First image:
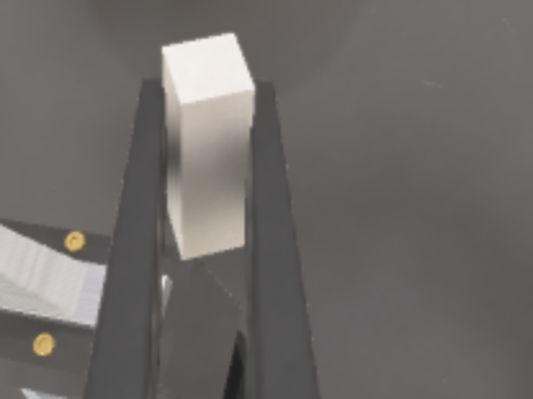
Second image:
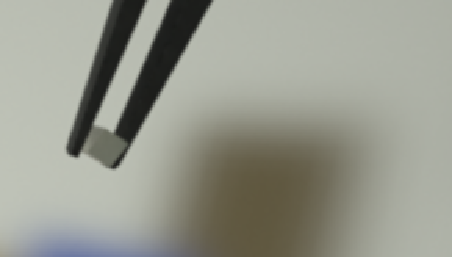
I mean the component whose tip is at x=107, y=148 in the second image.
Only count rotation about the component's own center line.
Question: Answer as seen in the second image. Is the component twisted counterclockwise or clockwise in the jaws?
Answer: clockwise
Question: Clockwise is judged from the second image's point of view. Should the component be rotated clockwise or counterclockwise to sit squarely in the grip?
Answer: counterclockwise
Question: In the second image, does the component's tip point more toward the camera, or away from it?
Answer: toward
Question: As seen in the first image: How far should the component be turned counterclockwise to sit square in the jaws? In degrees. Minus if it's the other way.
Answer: -16
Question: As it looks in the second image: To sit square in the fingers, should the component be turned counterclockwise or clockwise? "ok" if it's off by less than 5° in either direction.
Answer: counterclockwise
